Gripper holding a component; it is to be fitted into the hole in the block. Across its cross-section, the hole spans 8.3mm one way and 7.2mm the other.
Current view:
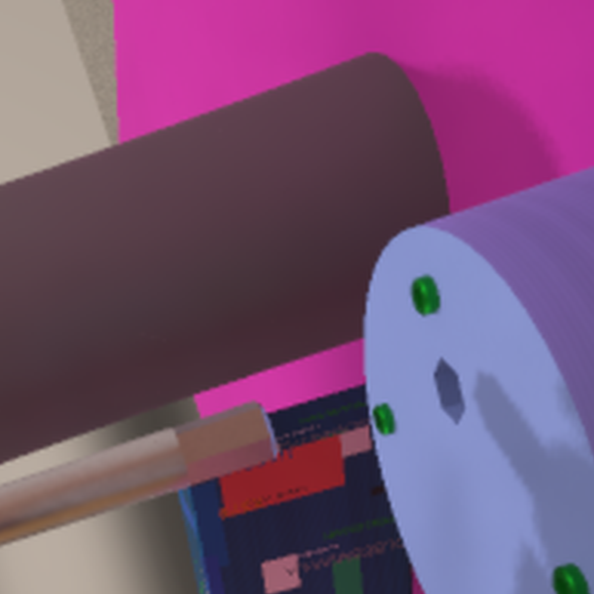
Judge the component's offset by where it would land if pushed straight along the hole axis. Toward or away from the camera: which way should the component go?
Away from the camera
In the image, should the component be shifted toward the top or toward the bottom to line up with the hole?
Toward the bottom
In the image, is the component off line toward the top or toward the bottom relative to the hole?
Toward the top
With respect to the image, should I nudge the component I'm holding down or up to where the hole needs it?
down
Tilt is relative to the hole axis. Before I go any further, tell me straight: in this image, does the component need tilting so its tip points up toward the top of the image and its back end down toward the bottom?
No
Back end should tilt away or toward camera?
toward
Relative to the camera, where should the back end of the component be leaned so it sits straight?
Toward the camera
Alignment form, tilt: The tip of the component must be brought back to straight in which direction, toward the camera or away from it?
The tip must be brought back 3° away from the camera.
